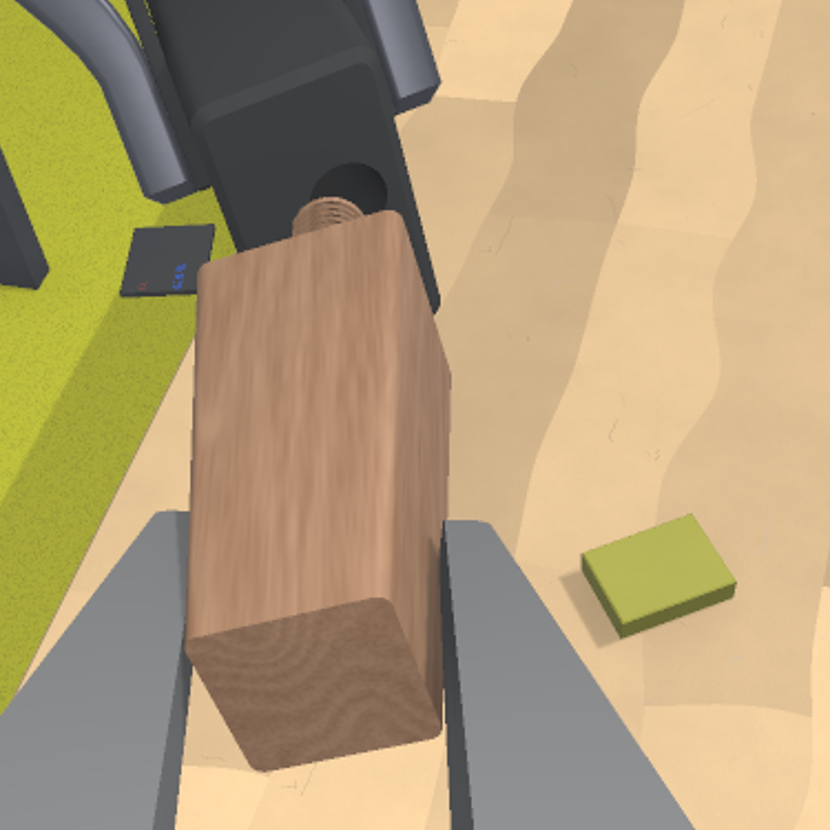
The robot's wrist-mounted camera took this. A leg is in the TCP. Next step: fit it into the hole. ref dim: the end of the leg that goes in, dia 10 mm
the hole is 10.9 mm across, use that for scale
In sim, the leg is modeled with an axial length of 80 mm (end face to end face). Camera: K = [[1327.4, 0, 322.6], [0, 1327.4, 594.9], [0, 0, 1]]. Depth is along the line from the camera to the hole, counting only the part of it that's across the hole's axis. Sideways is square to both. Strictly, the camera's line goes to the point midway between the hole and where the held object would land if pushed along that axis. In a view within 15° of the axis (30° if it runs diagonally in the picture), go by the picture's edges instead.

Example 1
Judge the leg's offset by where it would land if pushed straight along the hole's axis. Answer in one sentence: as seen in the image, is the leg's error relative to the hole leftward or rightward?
Its error is leftward.
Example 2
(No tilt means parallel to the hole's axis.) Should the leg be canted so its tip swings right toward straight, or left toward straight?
Left
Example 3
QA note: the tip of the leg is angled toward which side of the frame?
Right
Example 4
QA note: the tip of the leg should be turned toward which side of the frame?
Left
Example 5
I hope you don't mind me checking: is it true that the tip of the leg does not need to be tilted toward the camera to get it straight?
No
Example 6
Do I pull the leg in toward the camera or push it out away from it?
Push it out away from the camera, 4 mm.
